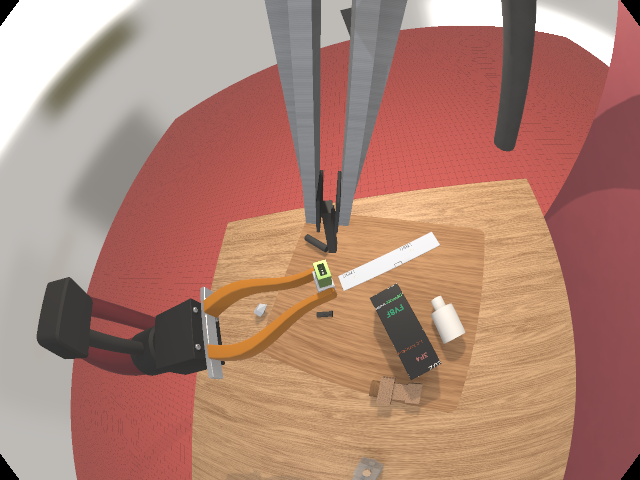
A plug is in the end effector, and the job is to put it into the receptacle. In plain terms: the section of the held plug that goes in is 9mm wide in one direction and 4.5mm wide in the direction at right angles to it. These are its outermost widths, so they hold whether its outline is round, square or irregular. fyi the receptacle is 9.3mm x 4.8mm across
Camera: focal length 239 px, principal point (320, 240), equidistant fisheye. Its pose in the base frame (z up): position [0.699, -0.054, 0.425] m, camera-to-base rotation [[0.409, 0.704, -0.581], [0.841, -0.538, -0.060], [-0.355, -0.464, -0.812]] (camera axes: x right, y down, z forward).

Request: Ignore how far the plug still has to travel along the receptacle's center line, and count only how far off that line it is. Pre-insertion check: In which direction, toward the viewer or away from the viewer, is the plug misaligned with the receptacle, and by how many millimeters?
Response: Toward the viewer, 2.5 mm
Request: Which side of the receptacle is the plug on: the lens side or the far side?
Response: the lens side
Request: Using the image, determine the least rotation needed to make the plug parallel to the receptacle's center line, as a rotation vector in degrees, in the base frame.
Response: [0, 9, -3]
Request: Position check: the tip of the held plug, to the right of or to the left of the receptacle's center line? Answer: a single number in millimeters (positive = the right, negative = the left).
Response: 8.1
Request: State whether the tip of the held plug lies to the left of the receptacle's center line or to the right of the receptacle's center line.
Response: Right
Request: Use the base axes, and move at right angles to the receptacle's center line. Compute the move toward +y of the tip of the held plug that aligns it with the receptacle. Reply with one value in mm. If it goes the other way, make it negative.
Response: -6.4
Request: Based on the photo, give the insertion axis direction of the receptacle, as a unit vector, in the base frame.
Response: [0.00, -0.31, -0.95]
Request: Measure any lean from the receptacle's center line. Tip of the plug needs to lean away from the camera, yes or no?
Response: Yes
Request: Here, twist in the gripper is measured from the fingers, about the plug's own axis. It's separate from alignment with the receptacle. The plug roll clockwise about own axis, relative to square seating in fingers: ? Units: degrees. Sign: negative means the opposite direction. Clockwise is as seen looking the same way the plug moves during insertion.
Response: 1
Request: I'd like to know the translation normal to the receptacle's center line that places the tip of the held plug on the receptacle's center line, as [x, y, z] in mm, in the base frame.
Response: [-5.1, -6.4, 2.1]
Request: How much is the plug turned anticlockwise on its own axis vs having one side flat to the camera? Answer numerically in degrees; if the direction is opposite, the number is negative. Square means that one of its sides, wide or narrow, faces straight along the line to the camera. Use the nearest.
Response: -10
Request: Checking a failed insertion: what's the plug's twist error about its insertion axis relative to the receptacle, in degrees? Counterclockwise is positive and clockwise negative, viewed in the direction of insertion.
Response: -22°
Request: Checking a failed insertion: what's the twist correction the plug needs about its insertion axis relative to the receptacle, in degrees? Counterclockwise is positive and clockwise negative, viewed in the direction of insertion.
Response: 22°
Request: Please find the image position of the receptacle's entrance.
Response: (321, 269)
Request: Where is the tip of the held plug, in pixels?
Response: (333, 247)
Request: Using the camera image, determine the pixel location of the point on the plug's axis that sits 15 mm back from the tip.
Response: (329, 227)
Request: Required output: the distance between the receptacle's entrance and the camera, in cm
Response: 15.9 cm
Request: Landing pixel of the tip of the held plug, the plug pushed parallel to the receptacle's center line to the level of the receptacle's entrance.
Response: (334, 271)
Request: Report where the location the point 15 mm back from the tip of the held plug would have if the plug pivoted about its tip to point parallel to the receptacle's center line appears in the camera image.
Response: (332, 230)
